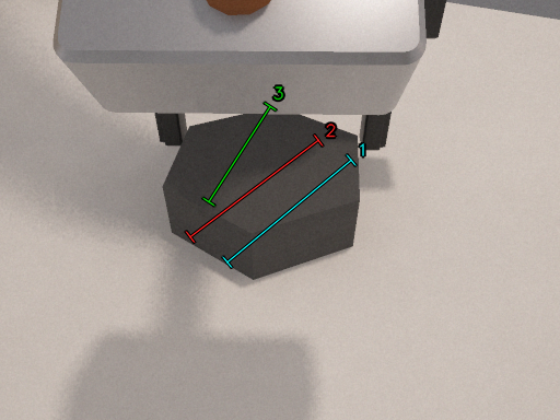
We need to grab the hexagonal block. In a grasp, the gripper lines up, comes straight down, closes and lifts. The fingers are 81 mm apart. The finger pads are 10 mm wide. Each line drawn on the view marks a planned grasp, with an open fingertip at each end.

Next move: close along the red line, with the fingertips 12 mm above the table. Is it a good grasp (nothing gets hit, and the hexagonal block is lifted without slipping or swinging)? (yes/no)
yes
